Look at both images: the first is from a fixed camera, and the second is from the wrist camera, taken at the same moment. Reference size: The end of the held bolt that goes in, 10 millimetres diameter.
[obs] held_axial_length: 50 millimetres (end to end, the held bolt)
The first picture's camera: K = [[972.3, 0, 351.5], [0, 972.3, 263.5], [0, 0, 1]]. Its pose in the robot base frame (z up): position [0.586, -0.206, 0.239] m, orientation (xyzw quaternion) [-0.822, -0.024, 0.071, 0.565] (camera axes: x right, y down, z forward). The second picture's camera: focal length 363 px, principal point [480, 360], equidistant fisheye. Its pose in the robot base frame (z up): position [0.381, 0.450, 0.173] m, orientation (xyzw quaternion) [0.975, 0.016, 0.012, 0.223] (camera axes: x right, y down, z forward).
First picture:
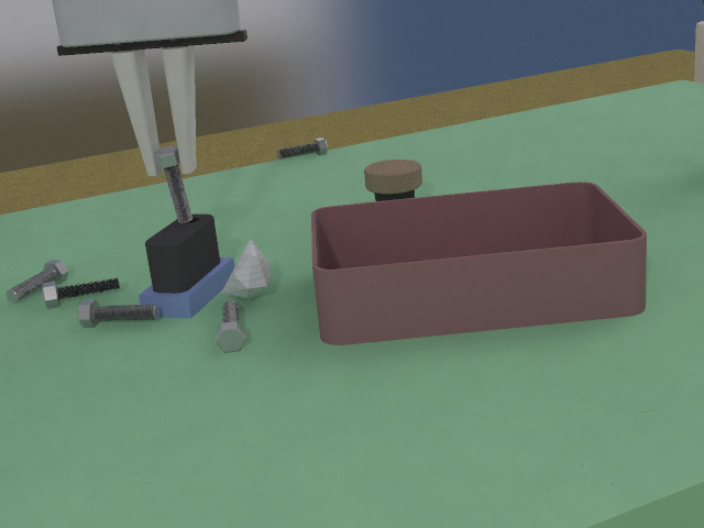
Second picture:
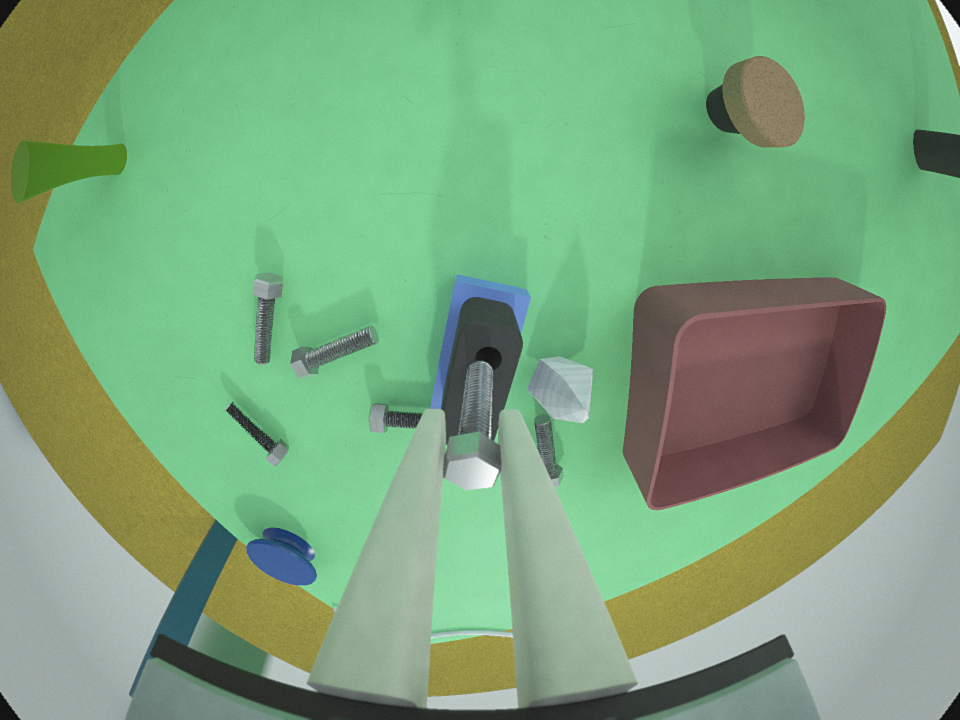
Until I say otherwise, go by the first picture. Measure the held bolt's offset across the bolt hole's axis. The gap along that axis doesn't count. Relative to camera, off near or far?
Near
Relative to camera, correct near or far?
Far
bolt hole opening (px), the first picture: [192, 220]
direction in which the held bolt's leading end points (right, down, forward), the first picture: [0.17, 0.87, 0.47]
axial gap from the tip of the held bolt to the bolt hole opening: 0.0017 m
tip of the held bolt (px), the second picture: [480, 371]
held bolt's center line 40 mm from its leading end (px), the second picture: [473, 448]
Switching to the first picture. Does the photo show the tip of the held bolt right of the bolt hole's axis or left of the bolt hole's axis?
left
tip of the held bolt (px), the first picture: [185, 220]
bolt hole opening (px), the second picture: [488, 359]
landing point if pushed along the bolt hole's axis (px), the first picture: [185, 222]
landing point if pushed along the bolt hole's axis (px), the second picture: [480, 369]
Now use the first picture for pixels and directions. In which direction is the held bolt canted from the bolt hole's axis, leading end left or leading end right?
right
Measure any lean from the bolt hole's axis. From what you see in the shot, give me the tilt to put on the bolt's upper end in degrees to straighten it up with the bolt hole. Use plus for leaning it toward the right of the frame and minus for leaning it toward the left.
5.8°
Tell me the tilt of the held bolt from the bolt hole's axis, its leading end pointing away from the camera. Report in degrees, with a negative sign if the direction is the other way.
6.3
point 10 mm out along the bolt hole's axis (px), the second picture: [489, 371]
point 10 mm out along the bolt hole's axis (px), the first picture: [189, 205]
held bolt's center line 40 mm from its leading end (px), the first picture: [170, 164]
